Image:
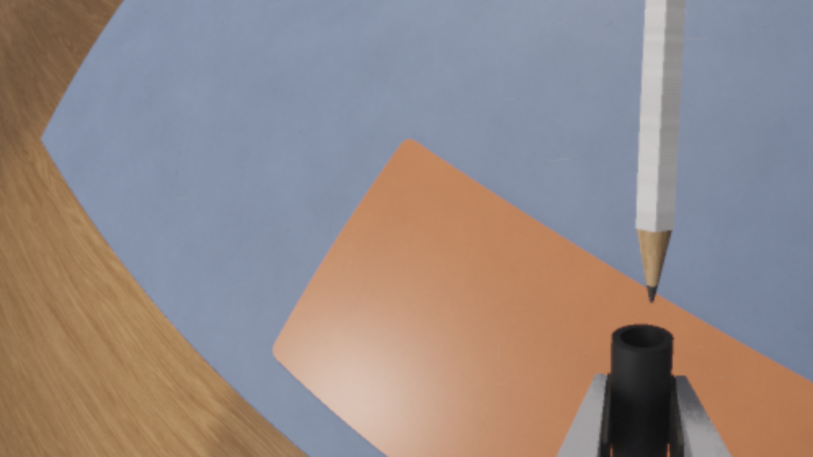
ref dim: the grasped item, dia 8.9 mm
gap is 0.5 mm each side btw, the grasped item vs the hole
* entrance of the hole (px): [642, 337]
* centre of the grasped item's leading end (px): [651, 302]
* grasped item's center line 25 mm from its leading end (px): [656, 189]
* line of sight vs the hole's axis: 63°

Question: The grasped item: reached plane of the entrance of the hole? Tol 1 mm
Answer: no
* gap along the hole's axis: 8.5 mm
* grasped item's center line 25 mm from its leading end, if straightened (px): [656, 189]
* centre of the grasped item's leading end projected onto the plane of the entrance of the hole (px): [650, 337]
